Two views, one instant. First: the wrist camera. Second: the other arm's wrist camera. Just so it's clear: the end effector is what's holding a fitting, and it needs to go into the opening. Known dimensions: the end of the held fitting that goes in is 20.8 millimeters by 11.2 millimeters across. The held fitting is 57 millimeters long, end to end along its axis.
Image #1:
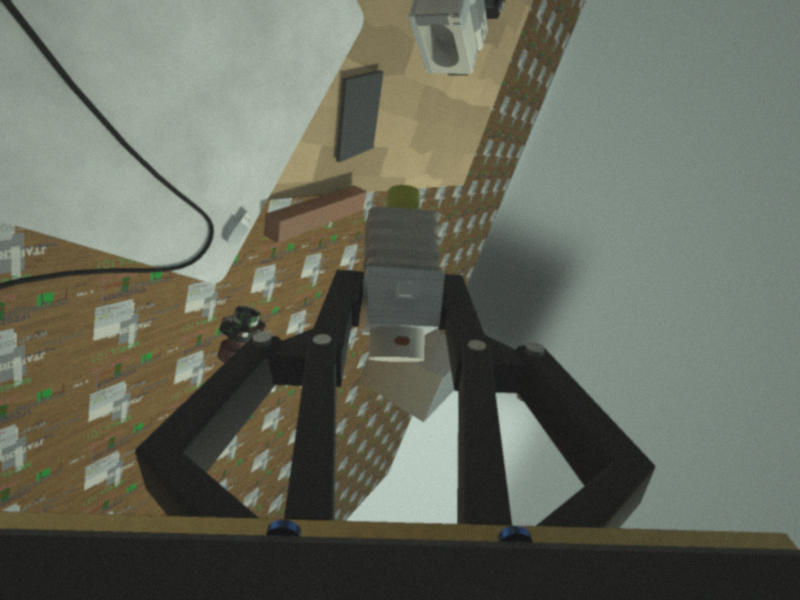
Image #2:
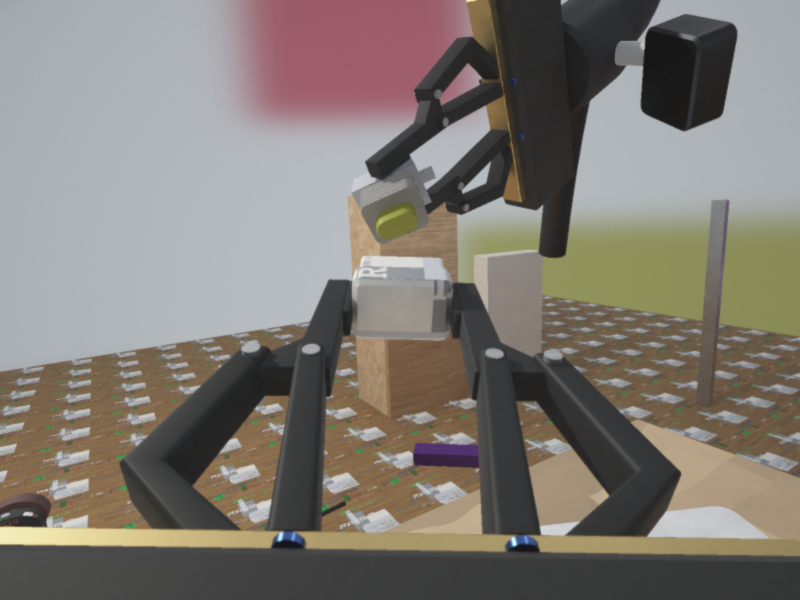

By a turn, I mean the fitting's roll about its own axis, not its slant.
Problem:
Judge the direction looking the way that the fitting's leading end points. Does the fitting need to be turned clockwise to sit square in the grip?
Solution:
No

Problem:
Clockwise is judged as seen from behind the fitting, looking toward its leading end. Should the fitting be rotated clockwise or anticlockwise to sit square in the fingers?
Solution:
Anticlockwise
